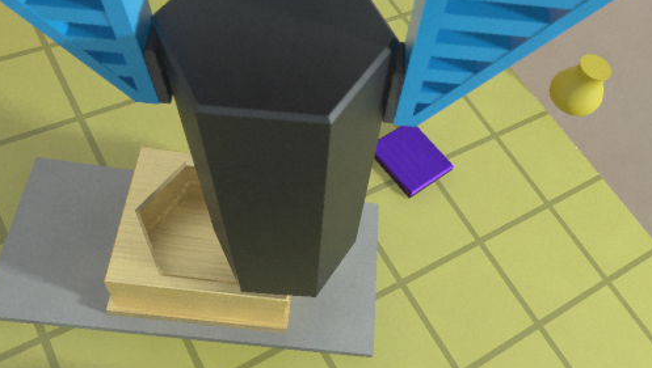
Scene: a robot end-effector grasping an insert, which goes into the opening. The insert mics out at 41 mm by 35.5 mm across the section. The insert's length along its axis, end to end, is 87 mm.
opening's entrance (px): x=211, y=220
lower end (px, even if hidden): x=285, y=236
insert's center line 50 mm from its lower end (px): x=281, y=145
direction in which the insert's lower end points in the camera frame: [-0.08, 0.46, 0.88]
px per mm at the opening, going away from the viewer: 3.0
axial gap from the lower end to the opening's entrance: 8.2 mm
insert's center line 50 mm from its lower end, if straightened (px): x=306, y=141
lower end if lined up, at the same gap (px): x=210, y=207
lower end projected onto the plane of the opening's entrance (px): x=282, y=248
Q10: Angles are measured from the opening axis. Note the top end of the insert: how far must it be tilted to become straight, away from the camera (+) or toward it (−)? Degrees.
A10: 2°
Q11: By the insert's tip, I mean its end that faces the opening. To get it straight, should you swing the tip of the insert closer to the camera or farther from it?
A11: closer
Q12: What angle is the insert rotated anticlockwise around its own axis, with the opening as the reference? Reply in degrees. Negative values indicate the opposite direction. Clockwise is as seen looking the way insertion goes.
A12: 0
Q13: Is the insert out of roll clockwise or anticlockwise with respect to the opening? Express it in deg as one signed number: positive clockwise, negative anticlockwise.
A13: 0
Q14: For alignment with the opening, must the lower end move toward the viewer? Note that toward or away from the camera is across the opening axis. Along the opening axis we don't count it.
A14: no
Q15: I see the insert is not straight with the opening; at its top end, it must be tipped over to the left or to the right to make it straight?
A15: It must be tipped to the right.
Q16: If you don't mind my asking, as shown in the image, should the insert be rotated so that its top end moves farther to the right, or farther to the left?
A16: Its top end should move 6° farther to the right.
